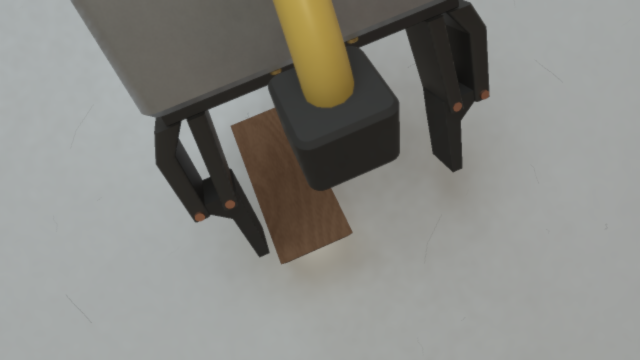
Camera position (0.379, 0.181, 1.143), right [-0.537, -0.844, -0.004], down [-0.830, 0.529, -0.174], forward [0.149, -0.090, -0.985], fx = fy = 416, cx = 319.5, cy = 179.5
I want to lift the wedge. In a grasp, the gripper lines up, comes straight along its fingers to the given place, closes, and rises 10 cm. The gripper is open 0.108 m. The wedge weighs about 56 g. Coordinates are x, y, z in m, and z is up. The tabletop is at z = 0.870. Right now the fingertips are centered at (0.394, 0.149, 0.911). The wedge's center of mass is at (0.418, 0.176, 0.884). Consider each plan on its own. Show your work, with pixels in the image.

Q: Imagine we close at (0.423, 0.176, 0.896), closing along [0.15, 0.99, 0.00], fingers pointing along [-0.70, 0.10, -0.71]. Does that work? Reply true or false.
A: Open fingertips: (205, 223) and (370, 151)
Their height above the table: 0.026 m
Way in: clear.
The fingers overlap it by 0.005 m from their tips.
Width at the pads: 0.042 m
Once gripped, the pads press on it head-on.
Weight: about 56 g
Center of mass: (295, 196)
The pads can hold that.
Answer: true

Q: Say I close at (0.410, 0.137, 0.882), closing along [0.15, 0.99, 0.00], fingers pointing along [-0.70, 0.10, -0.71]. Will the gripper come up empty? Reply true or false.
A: Open fingertips: (276, 209) and (429, 141)
Their height above the table: 0.012 m
Way in: a finger hits the wedge at (252, 177).
Answer: true
